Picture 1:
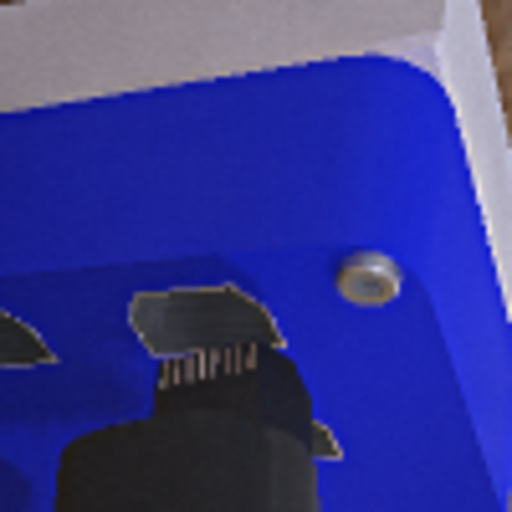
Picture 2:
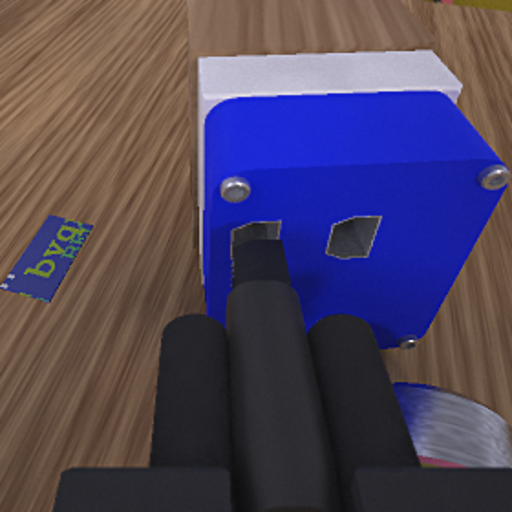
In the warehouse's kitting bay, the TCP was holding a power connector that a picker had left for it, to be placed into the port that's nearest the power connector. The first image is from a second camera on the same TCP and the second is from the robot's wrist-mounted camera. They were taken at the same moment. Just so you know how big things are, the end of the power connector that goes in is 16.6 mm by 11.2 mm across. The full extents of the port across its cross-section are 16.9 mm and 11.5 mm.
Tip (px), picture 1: [225, 380]
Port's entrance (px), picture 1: [200, 321]
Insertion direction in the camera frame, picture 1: [0.19, -0.89, 0.40]
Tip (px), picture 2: [255, 265]
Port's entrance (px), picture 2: [254, 243]
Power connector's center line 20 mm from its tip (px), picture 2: [265, 346]
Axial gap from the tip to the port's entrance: 9.8 mm
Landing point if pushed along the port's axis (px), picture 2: [249, 230]
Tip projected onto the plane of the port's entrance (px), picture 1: [240, 309]

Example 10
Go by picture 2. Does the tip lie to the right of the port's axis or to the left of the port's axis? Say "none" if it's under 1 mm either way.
none

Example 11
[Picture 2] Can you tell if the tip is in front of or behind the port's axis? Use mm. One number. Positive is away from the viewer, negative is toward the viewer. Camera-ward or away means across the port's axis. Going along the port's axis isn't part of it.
-5.8

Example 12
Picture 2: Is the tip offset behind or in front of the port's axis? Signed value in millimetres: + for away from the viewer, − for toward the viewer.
-5.8

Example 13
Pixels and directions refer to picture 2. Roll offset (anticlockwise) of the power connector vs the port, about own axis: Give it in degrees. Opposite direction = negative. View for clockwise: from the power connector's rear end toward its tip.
0.0

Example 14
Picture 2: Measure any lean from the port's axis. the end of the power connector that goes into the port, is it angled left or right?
right

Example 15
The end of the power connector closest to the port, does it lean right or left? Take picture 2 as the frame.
It leans right.

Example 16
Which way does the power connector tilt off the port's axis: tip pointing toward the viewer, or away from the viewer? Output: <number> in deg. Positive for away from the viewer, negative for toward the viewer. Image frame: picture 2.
11.2

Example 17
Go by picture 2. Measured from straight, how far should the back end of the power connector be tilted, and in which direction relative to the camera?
11.2°, away from the camera
